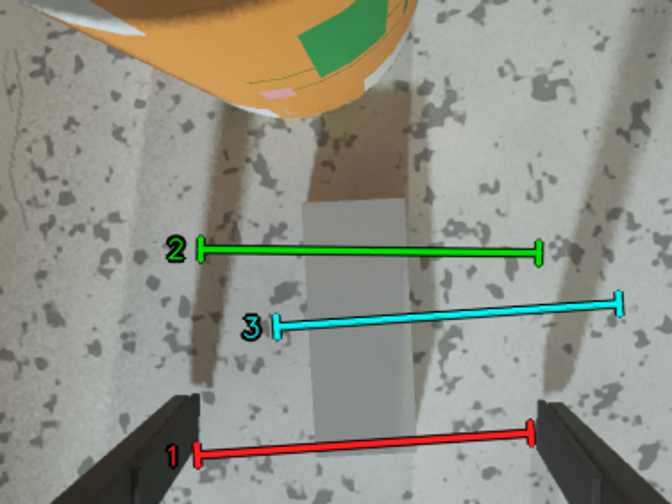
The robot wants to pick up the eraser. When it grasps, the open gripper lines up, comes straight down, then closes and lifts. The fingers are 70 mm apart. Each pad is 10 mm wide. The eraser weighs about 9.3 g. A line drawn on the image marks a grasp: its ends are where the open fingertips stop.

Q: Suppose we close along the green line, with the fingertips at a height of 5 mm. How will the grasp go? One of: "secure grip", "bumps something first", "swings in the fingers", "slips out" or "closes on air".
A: secure grip
